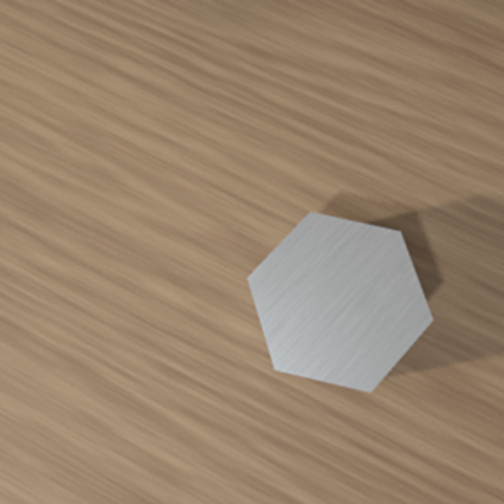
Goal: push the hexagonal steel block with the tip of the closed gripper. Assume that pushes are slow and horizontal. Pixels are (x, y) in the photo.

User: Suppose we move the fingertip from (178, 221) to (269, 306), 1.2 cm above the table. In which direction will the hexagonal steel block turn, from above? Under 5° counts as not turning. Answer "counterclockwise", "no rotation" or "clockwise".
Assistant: counterclockwise
